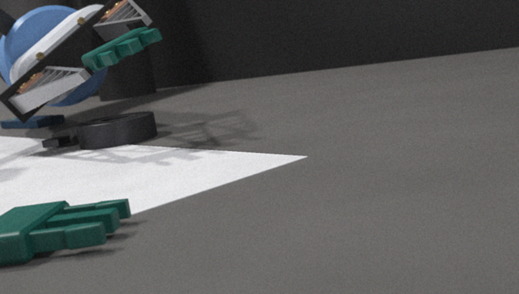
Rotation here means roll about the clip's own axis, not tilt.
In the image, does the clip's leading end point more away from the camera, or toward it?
Toward
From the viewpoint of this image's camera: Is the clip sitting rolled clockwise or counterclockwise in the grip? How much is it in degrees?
14 degrees clockwise
